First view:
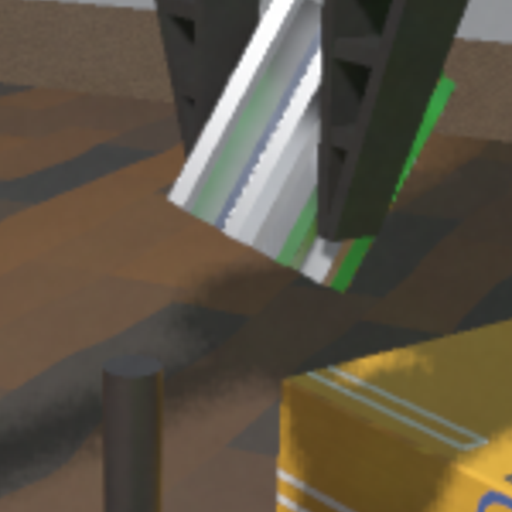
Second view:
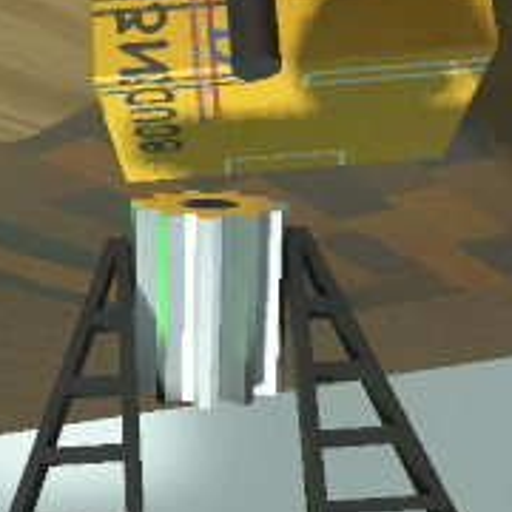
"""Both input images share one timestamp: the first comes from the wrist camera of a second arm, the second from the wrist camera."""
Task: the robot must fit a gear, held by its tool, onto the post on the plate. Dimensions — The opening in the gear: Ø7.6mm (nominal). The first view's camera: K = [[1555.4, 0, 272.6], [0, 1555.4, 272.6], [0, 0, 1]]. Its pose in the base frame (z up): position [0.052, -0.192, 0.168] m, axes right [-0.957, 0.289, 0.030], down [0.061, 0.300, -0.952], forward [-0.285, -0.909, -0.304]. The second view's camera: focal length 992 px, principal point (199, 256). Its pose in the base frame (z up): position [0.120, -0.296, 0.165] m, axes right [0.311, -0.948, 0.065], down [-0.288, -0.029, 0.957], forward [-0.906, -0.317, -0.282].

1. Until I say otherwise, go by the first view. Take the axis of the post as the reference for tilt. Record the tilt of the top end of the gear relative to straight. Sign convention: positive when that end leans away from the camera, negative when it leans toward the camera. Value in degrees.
13°
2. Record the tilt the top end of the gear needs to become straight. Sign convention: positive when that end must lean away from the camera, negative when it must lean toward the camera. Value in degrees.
-13°
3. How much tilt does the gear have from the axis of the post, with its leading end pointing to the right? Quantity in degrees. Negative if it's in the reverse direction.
-27
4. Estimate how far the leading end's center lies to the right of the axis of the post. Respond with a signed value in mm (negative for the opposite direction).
12.4
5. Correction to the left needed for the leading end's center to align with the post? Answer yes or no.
yes
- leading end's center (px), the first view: (256, 245)
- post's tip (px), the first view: (132, 365)
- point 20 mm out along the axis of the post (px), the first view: (133, 178)
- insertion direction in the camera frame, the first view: [-0.03, 0.95, 0.30]
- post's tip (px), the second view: (256, 68)
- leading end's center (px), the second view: (209, 203)
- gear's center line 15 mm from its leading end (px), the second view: (207, 316)
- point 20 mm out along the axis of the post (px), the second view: (270, 225)
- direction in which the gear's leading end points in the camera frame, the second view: [0.02, -0.97, -0.23]
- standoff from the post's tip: 13.2 mm
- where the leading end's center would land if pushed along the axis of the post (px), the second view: (202, 109)
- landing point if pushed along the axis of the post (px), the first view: (252, 366)
